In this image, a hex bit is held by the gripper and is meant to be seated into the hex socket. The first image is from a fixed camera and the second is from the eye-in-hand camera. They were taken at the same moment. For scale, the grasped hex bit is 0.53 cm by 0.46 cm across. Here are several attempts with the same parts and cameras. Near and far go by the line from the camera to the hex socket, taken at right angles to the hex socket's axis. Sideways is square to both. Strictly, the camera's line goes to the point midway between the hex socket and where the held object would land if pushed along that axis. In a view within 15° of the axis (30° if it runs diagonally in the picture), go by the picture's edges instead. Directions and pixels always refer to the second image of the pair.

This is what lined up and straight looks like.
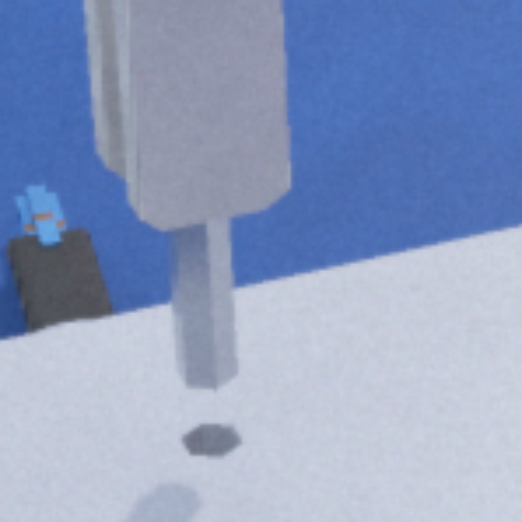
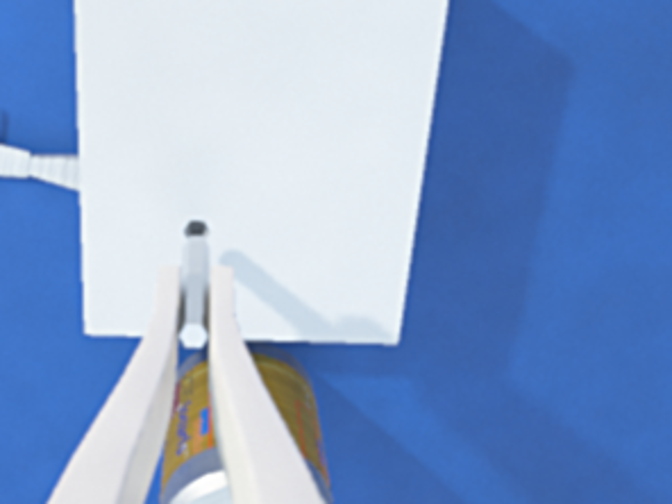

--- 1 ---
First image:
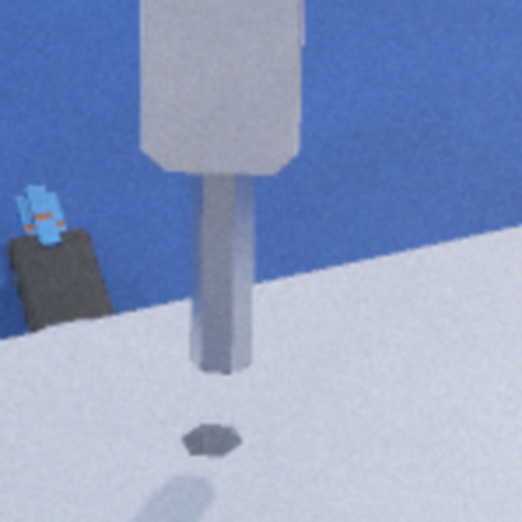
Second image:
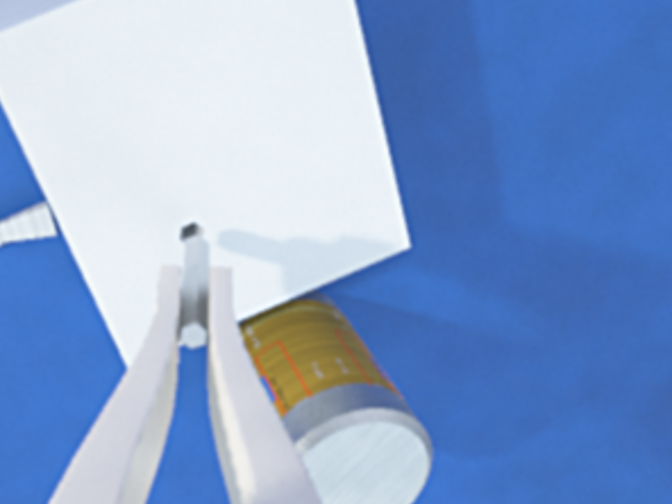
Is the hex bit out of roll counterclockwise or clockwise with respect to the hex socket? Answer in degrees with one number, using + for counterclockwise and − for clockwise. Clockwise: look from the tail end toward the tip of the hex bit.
2
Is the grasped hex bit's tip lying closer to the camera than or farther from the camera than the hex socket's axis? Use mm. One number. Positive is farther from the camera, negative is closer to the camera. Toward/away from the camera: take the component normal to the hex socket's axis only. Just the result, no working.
-1
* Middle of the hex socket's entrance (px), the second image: x=191, y=234
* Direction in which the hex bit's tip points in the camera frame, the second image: [0.01, -0.47, 0.88]

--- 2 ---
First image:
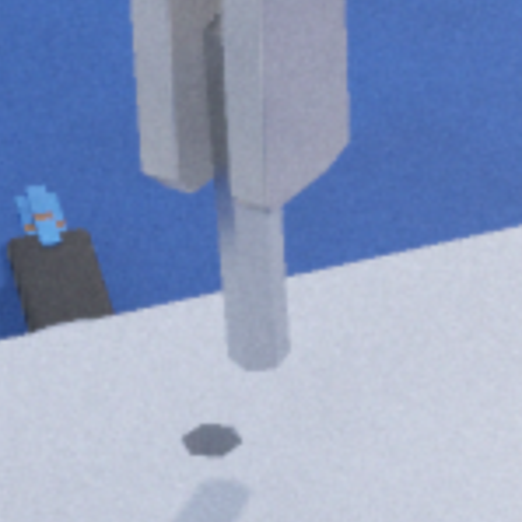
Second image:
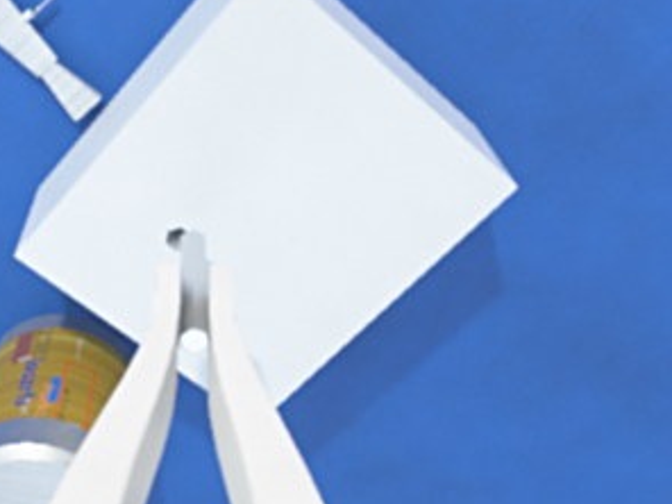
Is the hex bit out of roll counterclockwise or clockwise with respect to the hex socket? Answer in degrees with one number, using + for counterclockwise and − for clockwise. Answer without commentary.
16
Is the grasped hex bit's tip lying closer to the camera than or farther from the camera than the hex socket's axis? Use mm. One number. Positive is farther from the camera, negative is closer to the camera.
-4
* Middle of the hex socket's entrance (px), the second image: x=178, y=239
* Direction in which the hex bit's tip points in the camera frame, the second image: [-0.01, -0.53, 0.85]

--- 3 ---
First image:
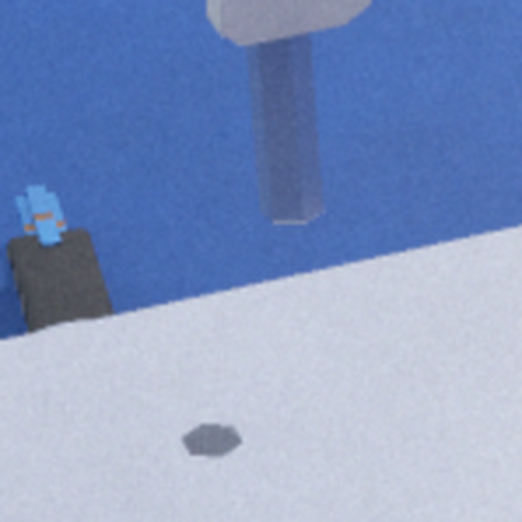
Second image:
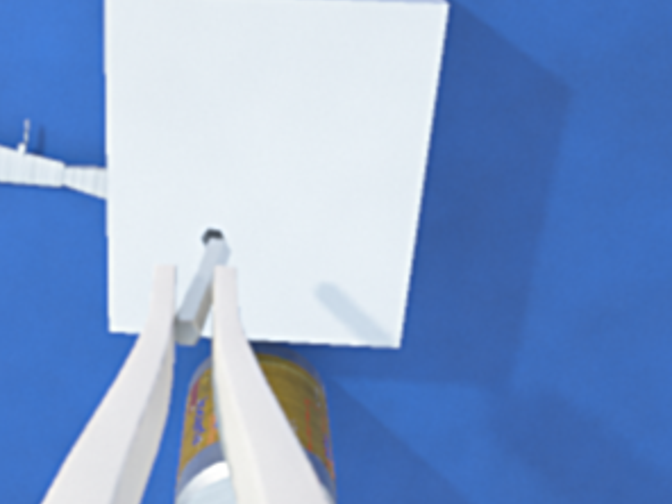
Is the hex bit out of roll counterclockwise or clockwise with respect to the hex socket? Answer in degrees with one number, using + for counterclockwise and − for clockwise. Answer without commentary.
4
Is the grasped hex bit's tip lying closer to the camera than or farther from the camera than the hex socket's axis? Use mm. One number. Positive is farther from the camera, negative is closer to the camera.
-8
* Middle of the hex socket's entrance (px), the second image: x=213, y=239
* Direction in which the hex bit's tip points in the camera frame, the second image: [0.18, -0.44, 0.88]

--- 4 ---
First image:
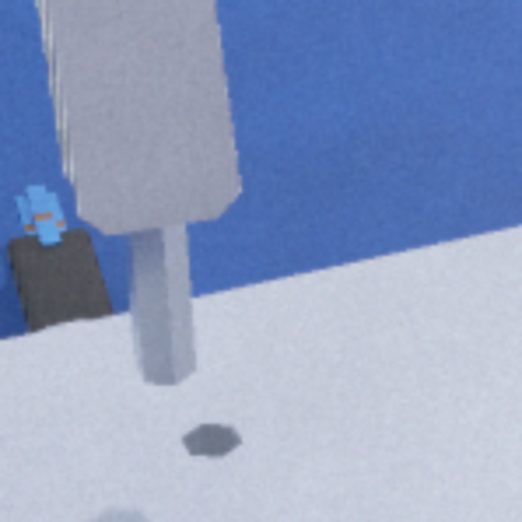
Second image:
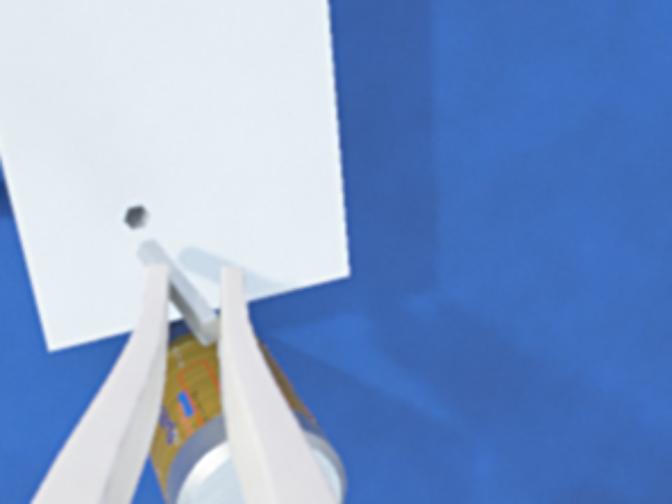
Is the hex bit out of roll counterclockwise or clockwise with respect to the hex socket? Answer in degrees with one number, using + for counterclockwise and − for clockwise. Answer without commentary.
-1
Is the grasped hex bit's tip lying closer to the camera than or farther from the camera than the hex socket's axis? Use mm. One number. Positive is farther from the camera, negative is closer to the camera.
3
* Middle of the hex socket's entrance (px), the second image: x=137, y=217
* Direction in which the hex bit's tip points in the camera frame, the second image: [-0.35, -0.42, 0.84]
